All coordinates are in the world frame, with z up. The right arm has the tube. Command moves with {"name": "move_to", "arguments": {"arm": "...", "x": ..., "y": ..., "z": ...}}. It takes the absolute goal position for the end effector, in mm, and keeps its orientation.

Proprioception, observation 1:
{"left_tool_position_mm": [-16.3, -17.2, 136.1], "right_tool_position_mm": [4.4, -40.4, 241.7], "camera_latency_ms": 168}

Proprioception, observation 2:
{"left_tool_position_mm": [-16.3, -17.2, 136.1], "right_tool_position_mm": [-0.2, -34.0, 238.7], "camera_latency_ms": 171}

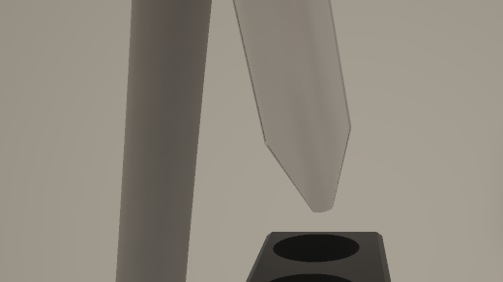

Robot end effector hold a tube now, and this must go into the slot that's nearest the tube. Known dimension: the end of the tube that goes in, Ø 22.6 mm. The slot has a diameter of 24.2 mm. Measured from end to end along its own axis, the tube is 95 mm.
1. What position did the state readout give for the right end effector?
[-0.2, -34.0, 238.7]
